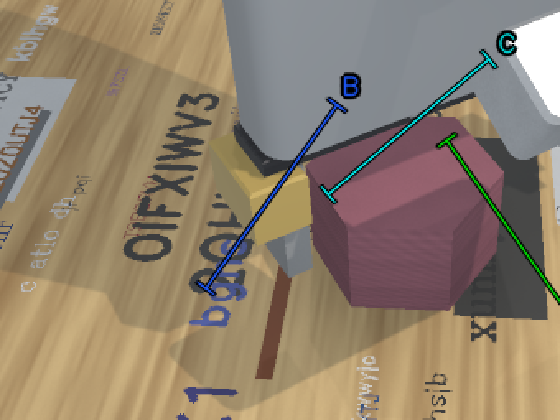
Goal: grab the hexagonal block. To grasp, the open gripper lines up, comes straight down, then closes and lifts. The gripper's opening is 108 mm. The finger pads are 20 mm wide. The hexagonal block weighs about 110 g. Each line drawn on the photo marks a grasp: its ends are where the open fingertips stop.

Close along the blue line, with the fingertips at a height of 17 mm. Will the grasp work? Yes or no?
No
